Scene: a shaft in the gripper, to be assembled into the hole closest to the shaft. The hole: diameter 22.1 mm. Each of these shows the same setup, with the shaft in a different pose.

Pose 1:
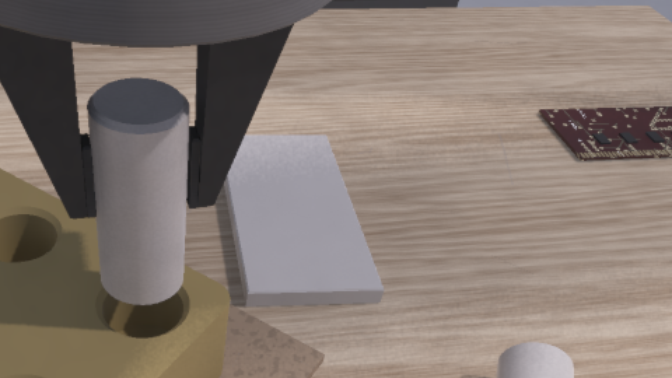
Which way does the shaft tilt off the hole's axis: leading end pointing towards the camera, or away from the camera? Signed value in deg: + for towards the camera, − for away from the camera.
0
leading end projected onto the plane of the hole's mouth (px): (142, 303)

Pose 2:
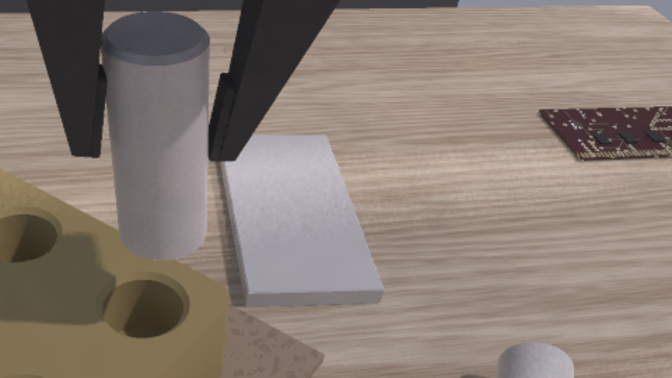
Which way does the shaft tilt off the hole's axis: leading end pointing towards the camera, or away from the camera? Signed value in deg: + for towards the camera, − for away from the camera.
0
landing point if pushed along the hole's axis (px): (162, 301)

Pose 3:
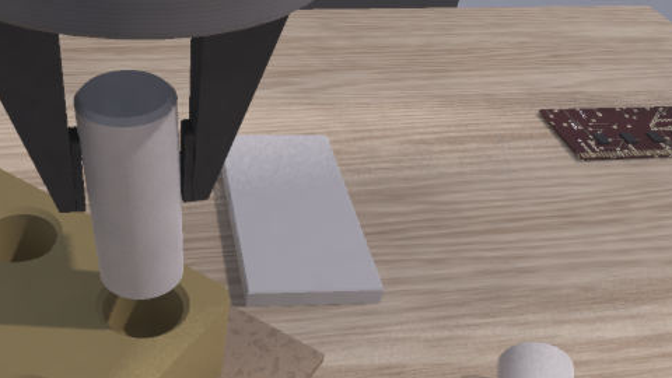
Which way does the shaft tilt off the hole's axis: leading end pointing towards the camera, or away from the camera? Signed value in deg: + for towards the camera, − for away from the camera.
-1
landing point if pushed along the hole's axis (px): (142, 303)

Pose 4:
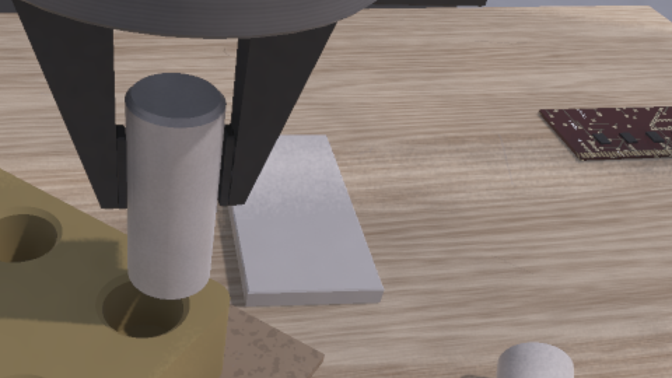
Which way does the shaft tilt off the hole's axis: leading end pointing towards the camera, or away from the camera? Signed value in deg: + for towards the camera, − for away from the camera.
0
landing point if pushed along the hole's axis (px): (168, 300)

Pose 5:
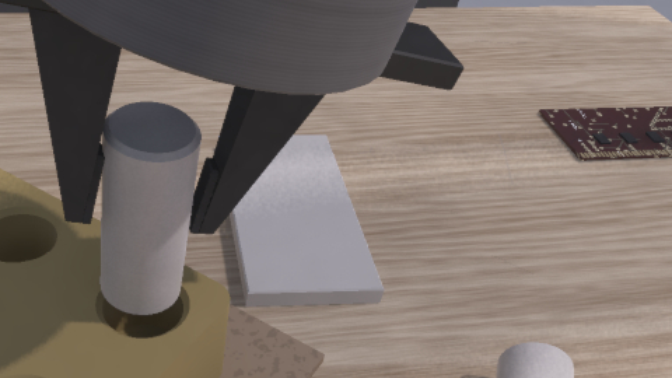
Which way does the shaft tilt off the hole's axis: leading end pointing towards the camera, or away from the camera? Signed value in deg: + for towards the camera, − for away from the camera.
-3
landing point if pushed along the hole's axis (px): (140, 295)

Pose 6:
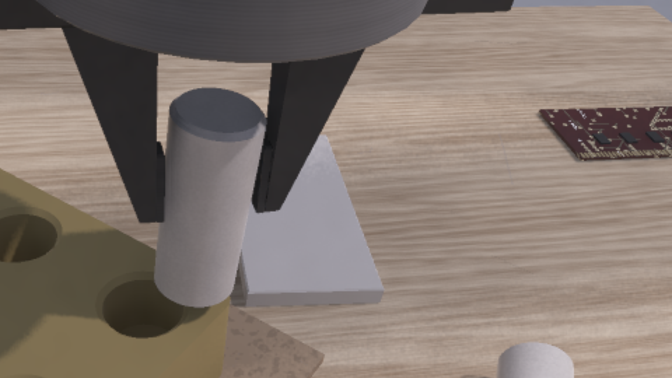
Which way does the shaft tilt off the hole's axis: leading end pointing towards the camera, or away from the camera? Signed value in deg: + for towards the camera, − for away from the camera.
1
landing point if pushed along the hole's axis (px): (192, 298)

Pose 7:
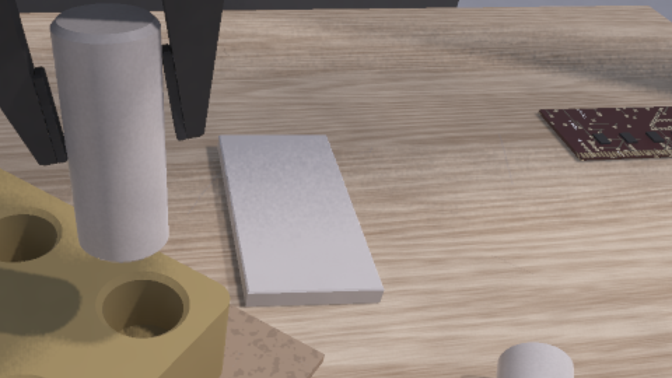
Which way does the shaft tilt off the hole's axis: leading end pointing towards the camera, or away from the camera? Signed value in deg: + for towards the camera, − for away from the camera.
7
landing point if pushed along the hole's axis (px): (127, 312)

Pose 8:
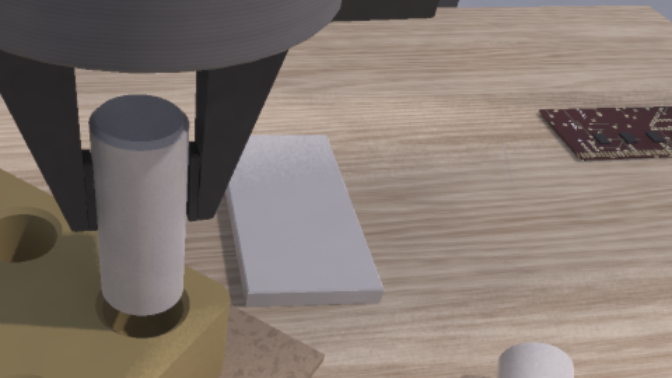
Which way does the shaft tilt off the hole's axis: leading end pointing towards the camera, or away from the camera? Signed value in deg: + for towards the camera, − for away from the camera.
0
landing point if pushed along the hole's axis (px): (143, 303)
